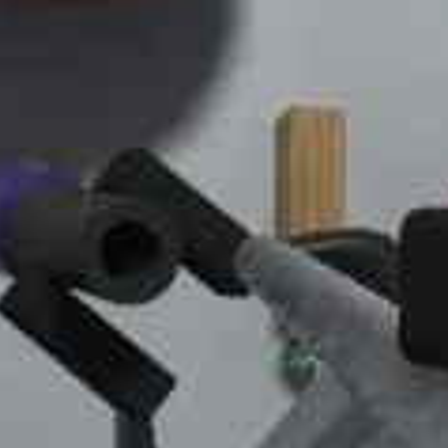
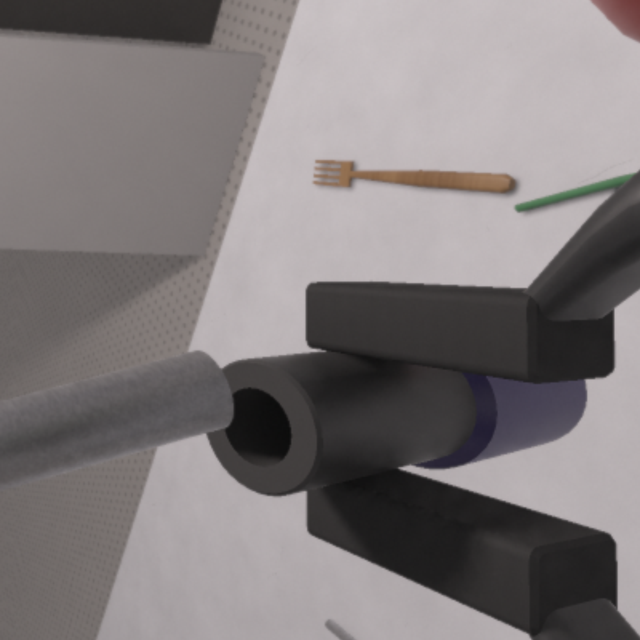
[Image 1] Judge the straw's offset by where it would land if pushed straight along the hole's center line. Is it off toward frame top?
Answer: Yes
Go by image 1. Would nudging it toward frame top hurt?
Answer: Yes
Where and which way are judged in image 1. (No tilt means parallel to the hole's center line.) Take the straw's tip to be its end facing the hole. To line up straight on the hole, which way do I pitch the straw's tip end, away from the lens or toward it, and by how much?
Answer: Toward the lens, 22°
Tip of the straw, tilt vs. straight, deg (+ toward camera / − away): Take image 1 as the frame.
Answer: -22°
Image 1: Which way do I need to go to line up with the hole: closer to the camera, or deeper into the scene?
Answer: Closer to the camera.
